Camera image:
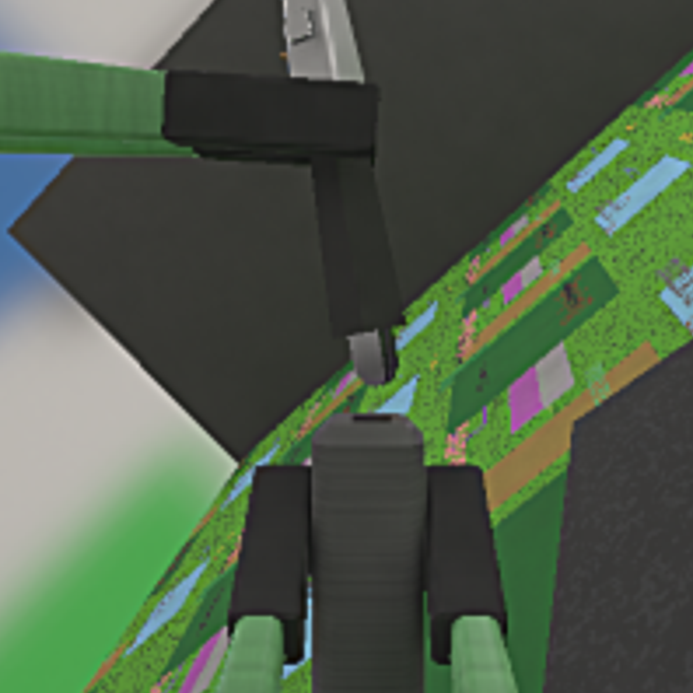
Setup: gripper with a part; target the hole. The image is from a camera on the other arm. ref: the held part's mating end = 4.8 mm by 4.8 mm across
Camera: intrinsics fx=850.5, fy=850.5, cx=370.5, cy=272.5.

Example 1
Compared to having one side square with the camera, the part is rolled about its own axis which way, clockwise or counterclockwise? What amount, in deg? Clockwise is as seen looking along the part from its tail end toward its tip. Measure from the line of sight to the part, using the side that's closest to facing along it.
Can't tell exactly from this view: probably between 43 degrees clockwise and 5 degrees counterclockwise. A closer look or another angle would help.
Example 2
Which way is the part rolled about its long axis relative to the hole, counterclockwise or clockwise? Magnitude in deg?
Hard to tell from this view: somewhere between 44 degrees clockwise and 4 degrees counterclockwise. A closer look or another angle would help.
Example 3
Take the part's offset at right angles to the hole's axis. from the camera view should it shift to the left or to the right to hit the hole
to the left
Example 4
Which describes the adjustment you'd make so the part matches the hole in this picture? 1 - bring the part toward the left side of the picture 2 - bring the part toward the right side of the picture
1
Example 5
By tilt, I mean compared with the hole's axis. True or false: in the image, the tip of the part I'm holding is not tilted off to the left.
True
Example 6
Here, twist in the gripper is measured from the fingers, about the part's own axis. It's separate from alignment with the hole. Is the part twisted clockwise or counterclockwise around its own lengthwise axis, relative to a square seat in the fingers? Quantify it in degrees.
Unclear from this view: somewhere between 69 degrees clockwise and 20 degrees clockwise. A closer look or another angle would help.
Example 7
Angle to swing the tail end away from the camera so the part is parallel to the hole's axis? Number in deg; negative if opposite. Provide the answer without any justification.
-4
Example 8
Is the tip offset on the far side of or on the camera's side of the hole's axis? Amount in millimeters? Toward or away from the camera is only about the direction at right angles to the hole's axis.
Unclear from this view: somewhere between 6 mm to the camera's side and 6 mm to the far side. I'd look again from closer, or from another side.
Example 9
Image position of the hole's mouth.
(371, 418)
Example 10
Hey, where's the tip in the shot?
(380, 384)
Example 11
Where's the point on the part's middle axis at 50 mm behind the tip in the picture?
(322, 47)
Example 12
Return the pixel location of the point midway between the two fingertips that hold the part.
(376, 131)
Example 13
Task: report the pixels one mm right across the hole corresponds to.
6.9
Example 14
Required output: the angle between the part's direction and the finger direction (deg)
76 degrees
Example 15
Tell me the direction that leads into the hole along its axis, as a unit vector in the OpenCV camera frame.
[0.00, 1.00, 0.01]
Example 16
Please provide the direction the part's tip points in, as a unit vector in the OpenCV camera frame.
[0.17, 0.98, -0.06]
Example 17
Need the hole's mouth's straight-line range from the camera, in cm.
12.5 cm
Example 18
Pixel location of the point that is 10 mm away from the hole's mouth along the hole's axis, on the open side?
(371, 349)
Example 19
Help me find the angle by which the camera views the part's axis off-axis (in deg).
86 degrees
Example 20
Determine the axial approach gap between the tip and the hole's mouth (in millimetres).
5 mm
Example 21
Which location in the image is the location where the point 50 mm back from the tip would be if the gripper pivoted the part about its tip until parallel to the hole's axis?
(380, 35)
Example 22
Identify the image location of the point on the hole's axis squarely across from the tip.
(371, 383)
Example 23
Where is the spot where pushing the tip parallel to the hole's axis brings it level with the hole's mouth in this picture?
(380, 419)
